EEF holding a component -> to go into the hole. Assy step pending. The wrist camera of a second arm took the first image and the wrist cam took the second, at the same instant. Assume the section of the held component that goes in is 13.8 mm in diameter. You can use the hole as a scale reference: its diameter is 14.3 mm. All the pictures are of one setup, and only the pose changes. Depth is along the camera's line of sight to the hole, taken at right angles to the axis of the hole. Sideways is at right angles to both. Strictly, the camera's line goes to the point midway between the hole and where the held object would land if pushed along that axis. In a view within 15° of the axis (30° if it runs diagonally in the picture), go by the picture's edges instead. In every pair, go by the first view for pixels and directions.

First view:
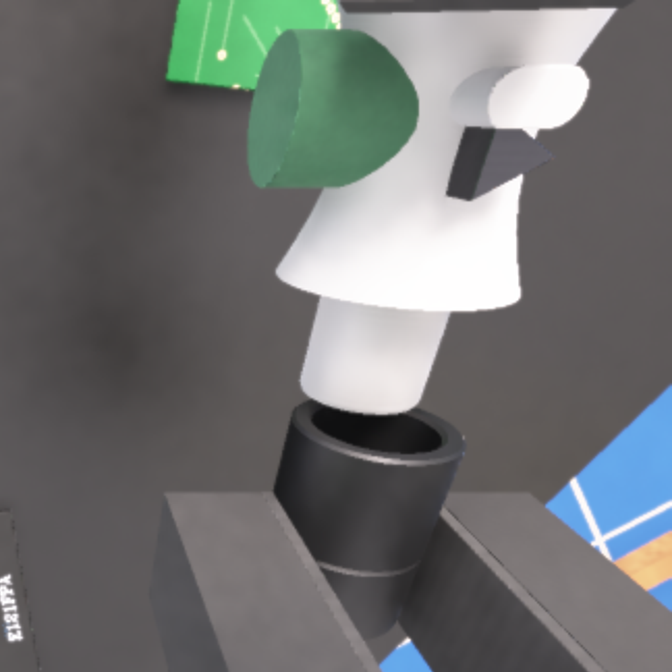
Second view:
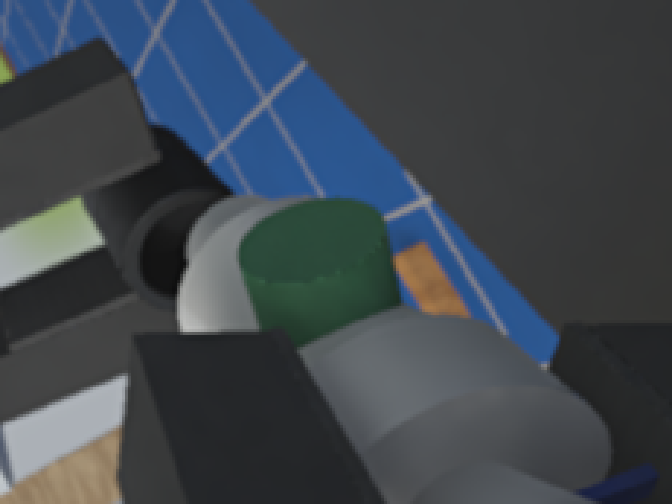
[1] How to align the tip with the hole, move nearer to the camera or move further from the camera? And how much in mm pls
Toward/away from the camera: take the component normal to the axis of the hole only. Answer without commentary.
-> Nearer, 4.9 mm
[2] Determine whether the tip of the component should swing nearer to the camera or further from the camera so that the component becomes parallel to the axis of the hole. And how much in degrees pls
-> 0.0°
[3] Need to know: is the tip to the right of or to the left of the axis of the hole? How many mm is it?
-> Left, 3.1 mm
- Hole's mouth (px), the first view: (375, 424)

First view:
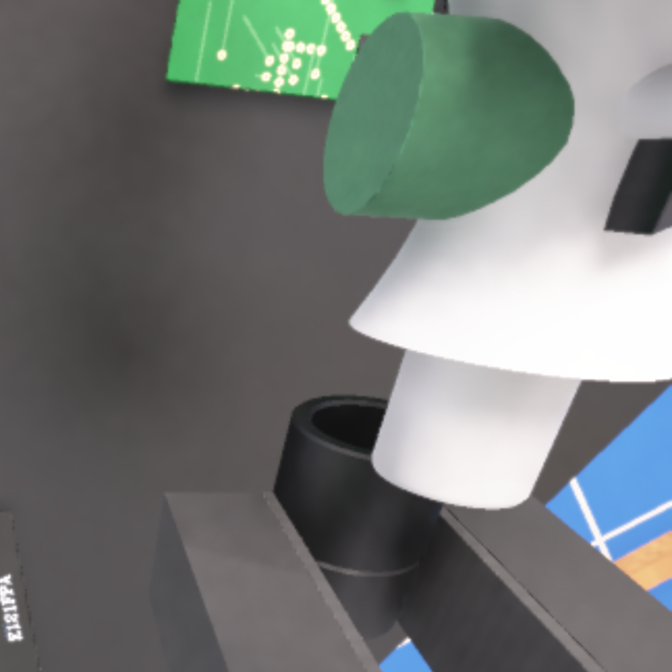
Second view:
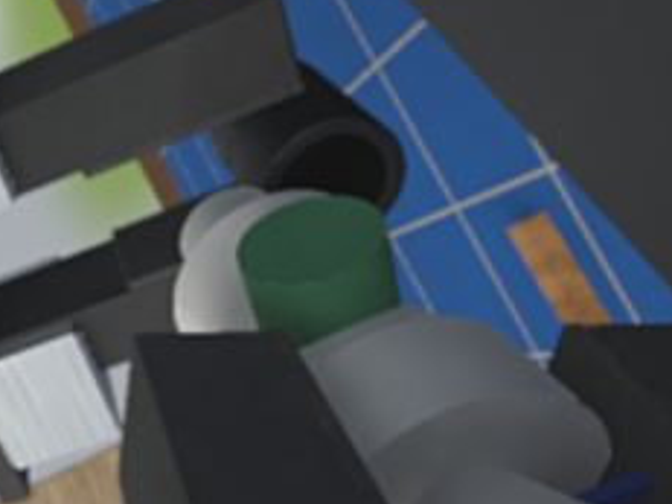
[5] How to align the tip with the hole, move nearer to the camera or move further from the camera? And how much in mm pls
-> Further, 12.2 mm
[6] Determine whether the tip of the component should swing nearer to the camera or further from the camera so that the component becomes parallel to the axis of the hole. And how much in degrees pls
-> Further, 5.8°
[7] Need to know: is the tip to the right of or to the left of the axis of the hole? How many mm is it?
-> Right, 8.0 mm
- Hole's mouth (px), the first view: (375, 424)

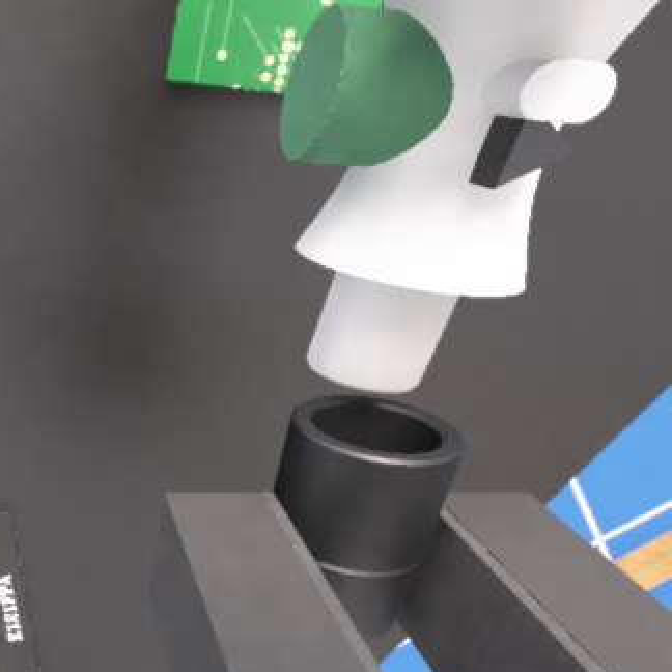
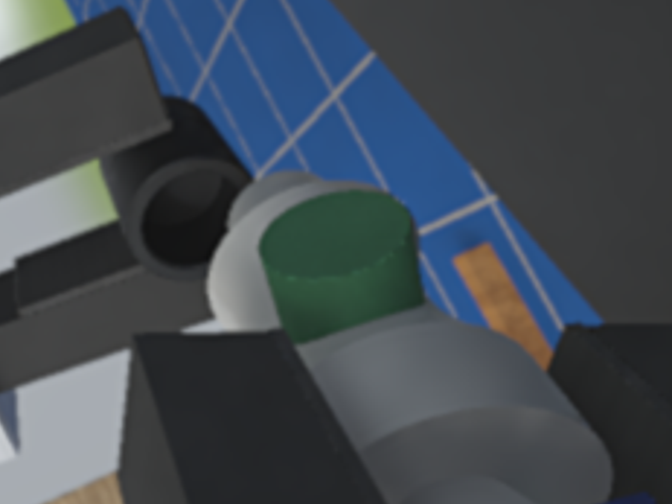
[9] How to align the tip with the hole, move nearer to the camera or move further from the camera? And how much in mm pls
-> Nearer, 10.0 mm
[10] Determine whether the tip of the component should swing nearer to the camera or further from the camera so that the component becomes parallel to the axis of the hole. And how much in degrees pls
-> 0.0°
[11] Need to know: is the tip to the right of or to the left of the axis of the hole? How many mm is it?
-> Left, 3.5 mm
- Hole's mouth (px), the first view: (375, 424)

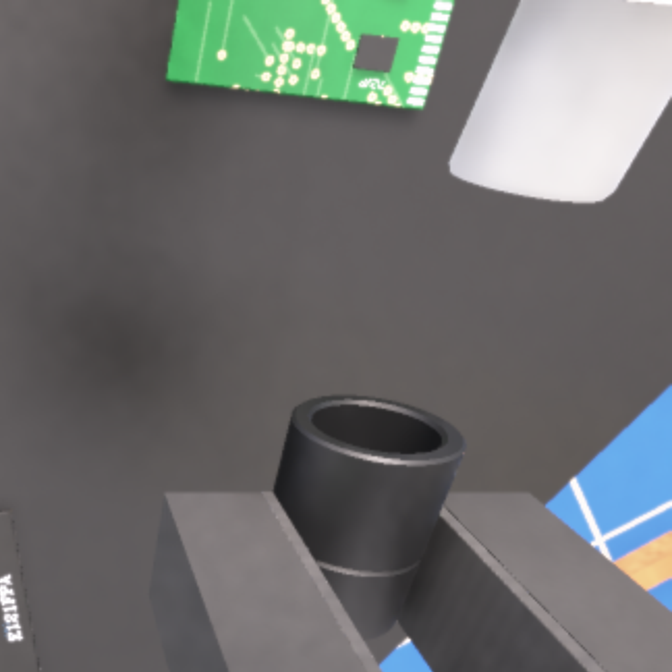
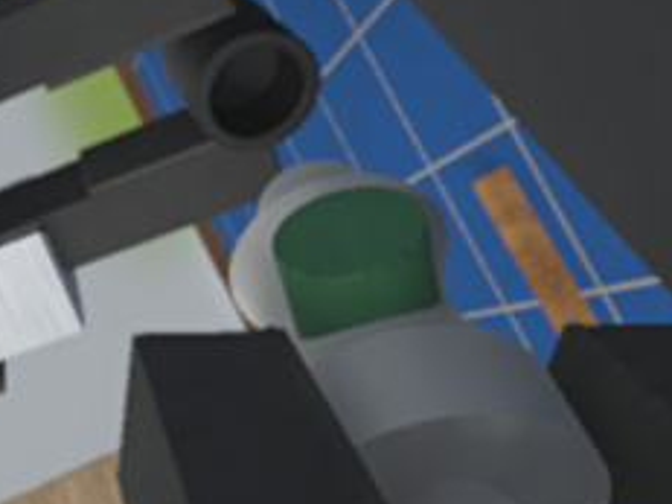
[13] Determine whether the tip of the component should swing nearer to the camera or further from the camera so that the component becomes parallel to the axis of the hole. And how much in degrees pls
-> Nearer, 4.0°
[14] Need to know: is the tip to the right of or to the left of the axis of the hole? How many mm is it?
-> Right, 5.9 mm
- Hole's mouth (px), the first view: (375, 424)

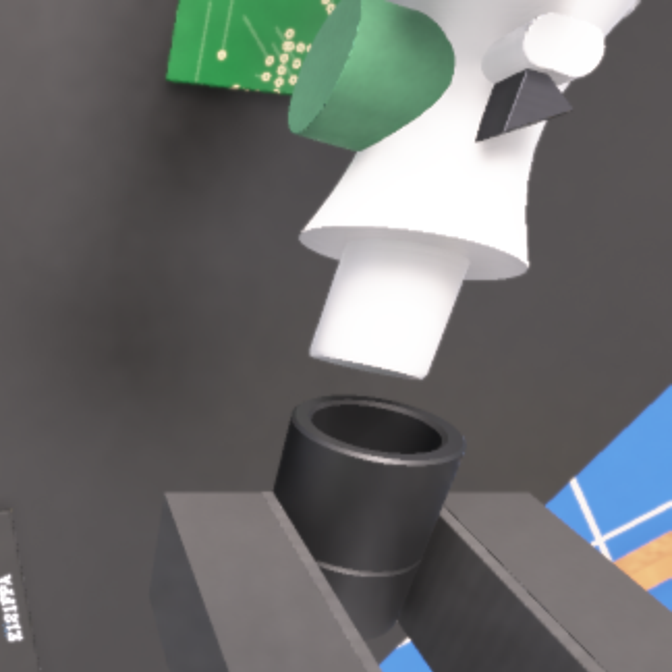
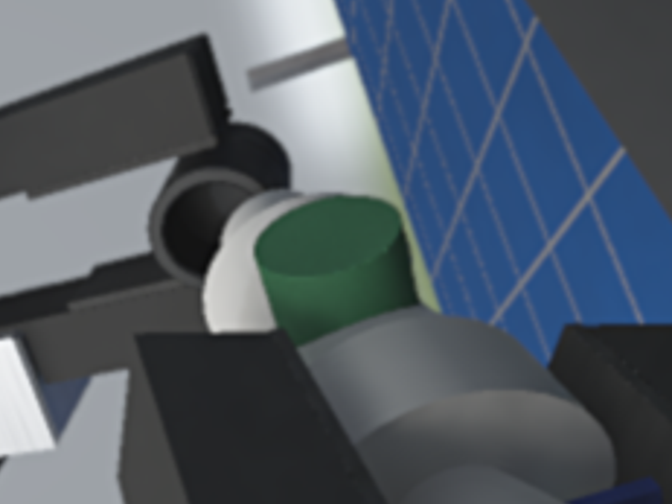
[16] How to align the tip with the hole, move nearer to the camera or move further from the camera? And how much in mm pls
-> Nearer, 7.6 mm
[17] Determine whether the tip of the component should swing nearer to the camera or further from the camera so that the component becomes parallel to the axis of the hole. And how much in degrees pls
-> Further, 21.5°
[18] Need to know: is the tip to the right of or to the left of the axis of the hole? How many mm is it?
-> Left, 3.1 mm
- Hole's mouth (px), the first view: (375, 424)

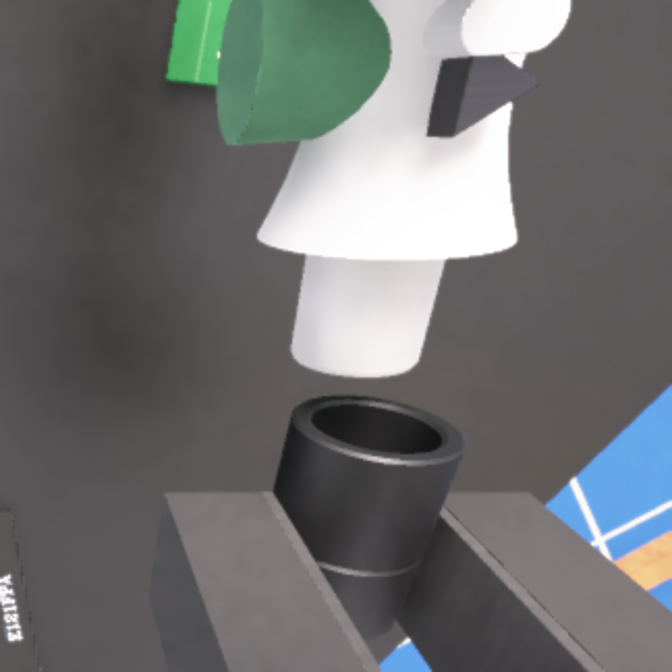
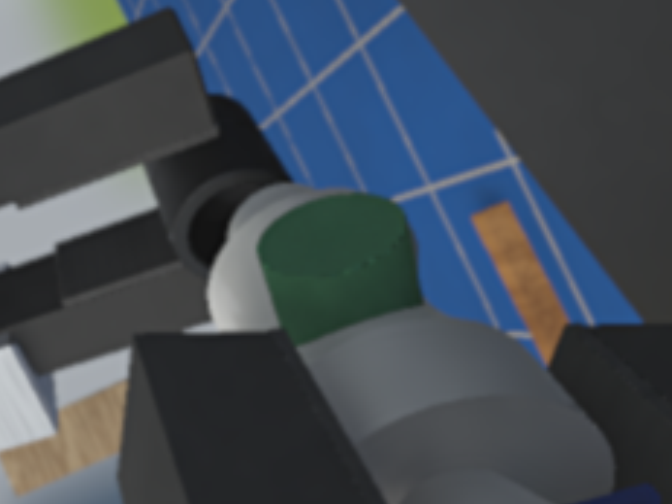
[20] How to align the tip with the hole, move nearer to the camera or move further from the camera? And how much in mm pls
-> Nearer, 2.2 mm
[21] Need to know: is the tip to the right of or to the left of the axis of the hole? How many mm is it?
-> Left, 4.6 mm
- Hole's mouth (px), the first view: (375, 424)
